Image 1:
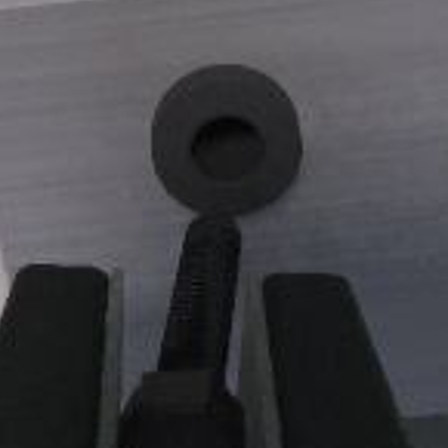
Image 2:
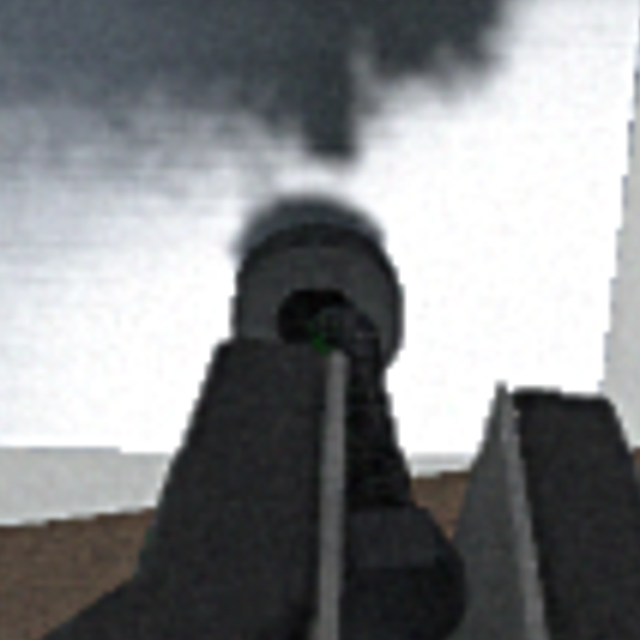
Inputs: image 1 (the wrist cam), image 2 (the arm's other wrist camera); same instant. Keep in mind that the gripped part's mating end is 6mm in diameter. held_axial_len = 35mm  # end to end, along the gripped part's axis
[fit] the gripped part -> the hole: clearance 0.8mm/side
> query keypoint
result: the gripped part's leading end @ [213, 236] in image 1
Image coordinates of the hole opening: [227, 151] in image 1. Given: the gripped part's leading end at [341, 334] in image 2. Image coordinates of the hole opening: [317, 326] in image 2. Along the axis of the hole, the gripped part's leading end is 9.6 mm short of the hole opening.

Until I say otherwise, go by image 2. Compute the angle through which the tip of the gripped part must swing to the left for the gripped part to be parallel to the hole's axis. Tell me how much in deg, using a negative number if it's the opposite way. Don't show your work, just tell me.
-6

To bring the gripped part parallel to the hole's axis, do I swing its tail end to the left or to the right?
left

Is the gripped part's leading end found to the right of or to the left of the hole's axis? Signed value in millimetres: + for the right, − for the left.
2.1

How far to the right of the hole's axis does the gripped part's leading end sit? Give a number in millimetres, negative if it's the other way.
2.1

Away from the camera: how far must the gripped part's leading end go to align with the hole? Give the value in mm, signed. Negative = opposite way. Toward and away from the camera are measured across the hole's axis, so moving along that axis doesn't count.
4.8

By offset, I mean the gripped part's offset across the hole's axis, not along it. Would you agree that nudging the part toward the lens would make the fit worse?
Yes
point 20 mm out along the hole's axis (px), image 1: [236, 244]
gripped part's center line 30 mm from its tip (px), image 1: [184, 416]
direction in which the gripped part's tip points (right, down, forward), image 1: [0.06, -0.54, 0.84]
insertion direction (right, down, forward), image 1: [-0.05, -0.55, 0.84]
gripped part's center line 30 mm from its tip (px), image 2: [384, 564]
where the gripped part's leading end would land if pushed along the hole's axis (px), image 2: [343, 279]
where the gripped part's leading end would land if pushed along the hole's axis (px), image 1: [210, 193]
